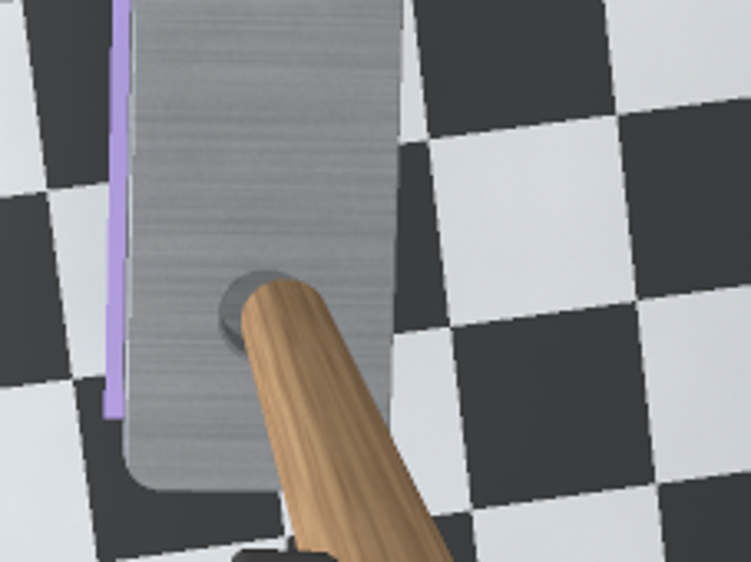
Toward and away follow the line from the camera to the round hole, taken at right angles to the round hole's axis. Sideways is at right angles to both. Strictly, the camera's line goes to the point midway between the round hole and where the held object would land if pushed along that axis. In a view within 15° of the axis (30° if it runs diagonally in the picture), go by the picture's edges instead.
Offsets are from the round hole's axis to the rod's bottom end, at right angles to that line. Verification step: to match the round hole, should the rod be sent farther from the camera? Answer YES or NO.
YES
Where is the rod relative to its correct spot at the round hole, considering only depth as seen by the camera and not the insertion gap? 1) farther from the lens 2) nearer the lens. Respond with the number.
2
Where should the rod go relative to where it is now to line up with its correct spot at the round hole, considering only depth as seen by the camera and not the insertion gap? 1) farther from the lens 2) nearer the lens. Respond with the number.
1
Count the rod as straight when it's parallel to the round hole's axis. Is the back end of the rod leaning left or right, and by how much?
Left, 2.1°
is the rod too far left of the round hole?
no
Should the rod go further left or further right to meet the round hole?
left
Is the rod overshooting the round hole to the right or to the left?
right
